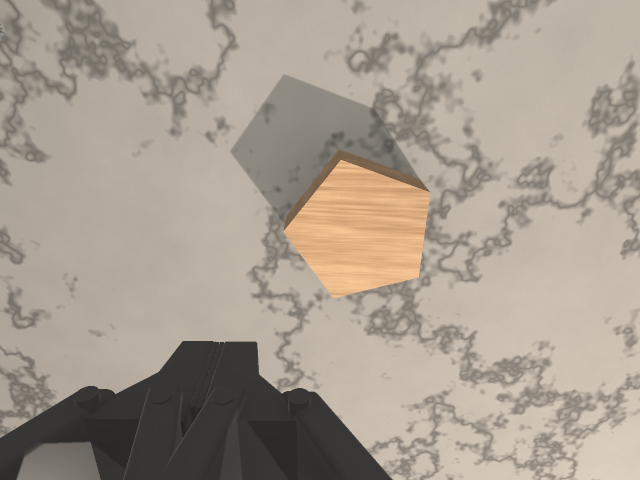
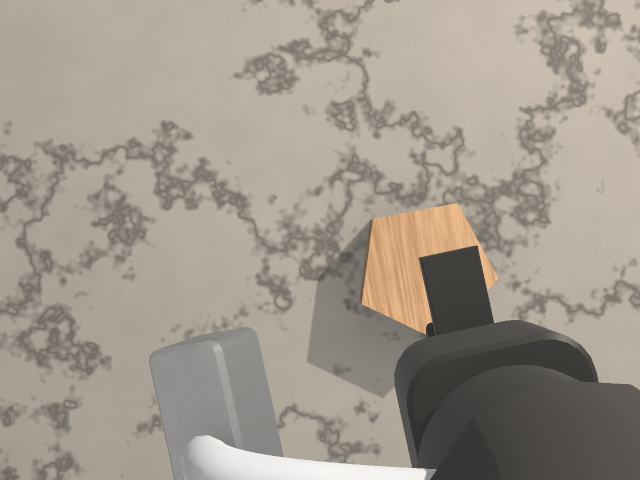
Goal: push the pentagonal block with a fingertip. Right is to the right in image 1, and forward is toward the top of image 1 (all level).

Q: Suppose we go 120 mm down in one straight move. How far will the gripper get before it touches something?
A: All the way
